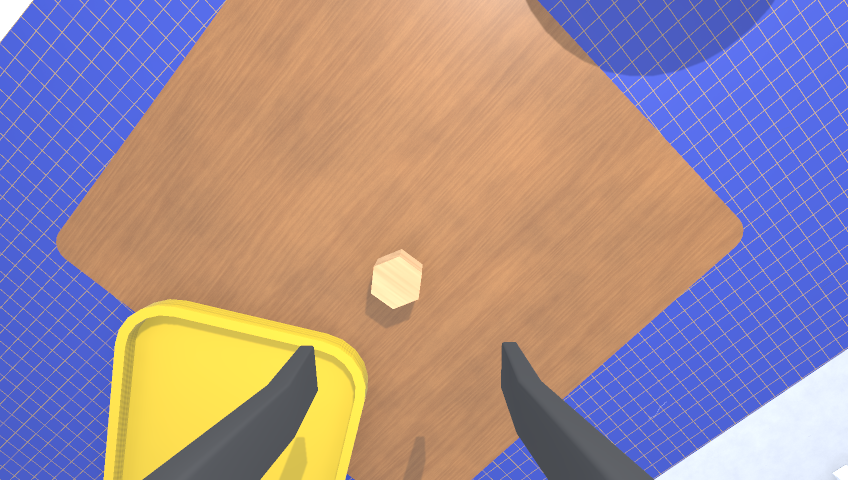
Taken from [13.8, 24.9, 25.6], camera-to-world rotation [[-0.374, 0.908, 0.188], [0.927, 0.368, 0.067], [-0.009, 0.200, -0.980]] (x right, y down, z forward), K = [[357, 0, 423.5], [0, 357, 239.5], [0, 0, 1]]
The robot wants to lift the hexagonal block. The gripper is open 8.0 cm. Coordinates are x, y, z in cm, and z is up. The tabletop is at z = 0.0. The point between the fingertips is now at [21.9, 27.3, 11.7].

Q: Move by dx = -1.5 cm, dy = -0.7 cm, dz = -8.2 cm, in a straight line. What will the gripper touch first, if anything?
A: Nothing
